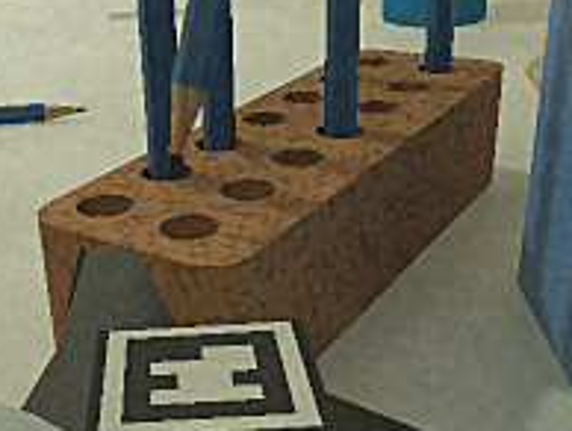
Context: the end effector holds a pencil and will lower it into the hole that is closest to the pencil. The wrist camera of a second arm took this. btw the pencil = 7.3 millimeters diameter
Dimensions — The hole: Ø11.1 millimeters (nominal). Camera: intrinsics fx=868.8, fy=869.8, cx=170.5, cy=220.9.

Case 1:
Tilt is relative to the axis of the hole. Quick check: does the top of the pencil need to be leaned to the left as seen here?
Yes.
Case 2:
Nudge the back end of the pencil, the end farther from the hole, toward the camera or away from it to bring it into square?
Toward the camera
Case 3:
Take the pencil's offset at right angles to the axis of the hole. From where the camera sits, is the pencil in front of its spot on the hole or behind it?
behind
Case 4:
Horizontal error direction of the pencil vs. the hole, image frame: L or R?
L
